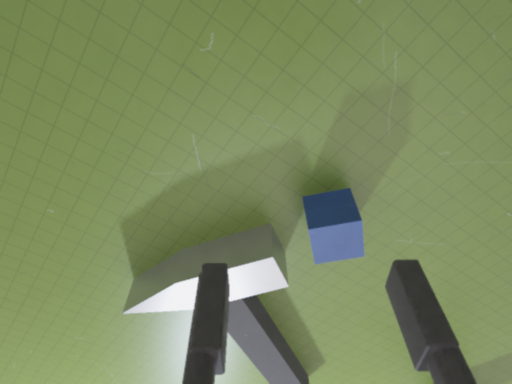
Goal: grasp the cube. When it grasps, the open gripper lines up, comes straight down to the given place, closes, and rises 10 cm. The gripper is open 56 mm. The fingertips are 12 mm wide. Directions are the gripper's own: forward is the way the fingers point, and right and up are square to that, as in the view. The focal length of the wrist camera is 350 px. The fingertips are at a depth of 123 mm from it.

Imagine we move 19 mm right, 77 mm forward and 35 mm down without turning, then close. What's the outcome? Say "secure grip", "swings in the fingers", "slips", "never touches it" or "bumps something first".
secure grip

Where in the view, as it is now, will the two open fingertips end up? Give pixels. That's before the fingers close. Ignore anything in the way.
(272, 210) and (368, 208)

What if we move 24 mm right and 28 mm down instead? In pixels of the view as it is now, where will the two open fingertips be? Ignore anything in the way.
(293, 320) and (433, 318)

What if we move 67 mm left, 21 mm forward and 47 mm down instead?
(98, 306) and (214, 304)
